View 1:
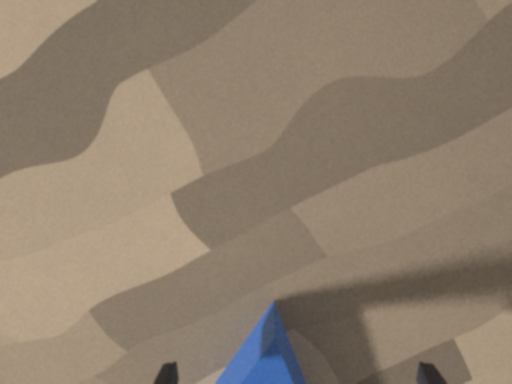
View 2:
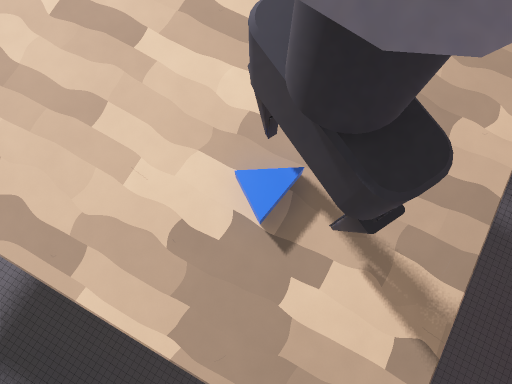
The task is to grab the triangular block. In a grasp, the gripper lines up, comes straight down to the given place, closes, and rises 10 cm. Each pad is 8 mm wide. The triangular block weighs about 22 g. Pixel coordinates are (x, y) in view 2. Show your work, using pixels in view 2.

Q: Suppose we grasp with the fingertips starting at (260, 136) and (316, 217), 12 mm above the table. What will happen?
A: Way in: clear.
The fingers overlap it by 9 mm from their tips.
Width at the pads: 15 mm
Once gripped, the pads press on it about 25° from head-on.
Weight: about 22 g
Center of mass: (266, 188), 21 mm horizontally from the middle of where it's gripped
The pads can hold that.
Answer: It's held firmly, and lifts cleanly.
